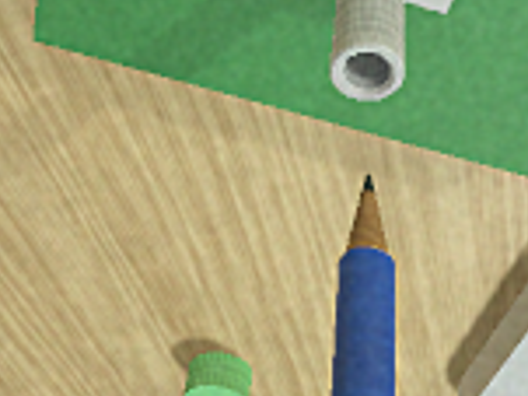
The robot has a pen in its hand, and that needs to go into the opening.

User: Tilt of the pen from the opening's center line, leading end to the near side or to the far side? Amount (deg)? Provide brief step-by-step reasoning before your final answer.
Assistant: Leading end at (368,176)
30 mm back along its center line: (364,350)
If it were straight, that would be at (360,354)
The difference has a component of 4.1 px to the near side
At about 4.51 px/mm, that's 4.1 / 4.51 = 0.9 mm
Its tail end leans asin(0.9 / 30) = 2° that way, so its leading end points to the far side
Final answer: 2° to the far side
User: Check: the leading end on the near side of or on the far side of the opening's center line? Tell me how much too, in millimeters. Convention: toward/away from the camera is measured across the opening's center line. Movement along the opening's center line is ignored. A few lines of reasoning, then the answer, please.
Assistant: Leading end at (368,176), opening at (366,74)
Gap along the axis ≈ 23.4 mm
Pushed straight in, it lands at (373,72)
Its miss has a component of 1.7 px to the near side
Scale that way ≈ 4.69 px/mm
Offset = 1.7 / 4.69 = 0.4 mm
Final answer: 0.4 mm to the near side
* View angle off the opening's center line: 40°
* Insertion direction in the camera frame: [0.04, -0.71, 0.70]
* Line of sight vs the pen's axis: 45°
